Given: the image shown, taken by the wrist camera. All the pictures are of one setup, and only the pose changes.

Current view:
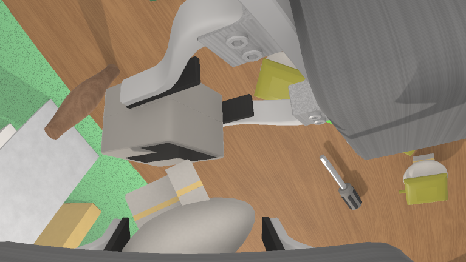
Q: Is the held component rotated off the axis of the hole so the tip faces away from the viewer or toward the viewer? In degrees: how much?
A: Away, 7 degrees
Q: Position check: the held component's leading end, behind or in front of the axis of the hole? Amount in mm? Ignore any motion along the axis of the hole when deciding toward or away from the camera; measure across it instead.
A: In front, 1.6 mm

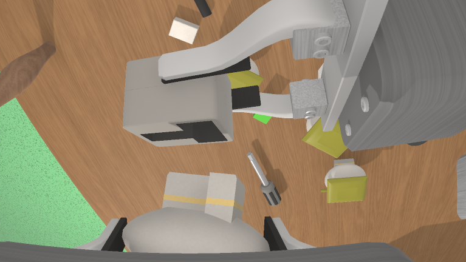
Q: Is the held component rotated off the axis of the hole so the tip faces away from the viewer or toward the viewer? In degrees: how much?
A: Away, 1 degree
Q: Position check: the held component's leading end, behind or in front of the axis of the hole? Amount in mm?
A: In front, 3.5 mm

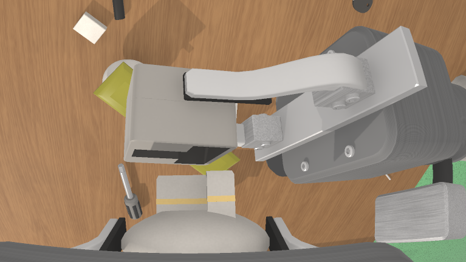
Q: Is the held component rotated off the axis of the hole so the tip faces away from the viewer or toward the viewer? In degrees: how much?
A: 0 degrees
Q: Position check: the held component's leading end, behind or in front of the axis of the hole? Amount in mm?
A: Behind, 4.4 mm
